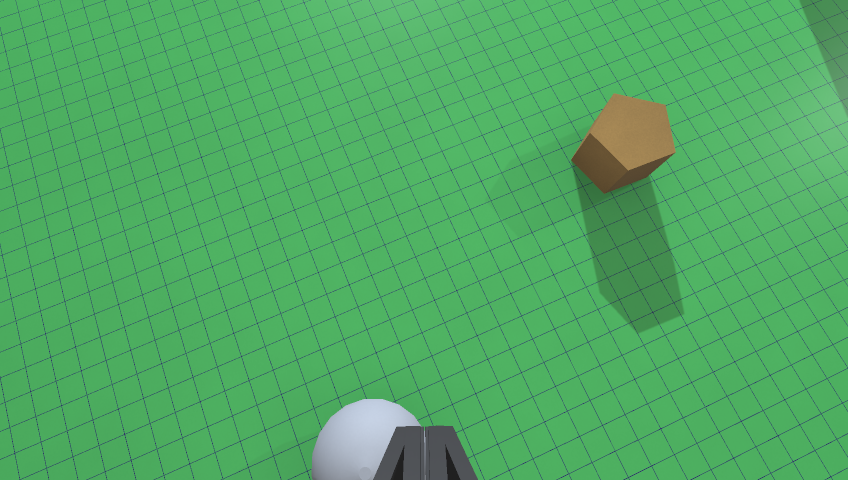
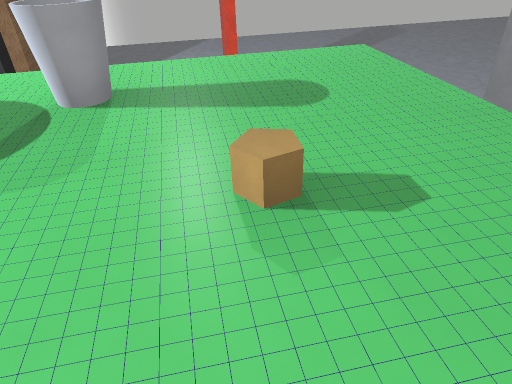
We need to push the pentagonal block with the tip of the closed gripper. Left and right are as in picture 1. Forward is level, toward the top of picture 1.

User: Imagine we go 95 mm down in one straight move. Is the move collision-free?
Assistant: Yes.
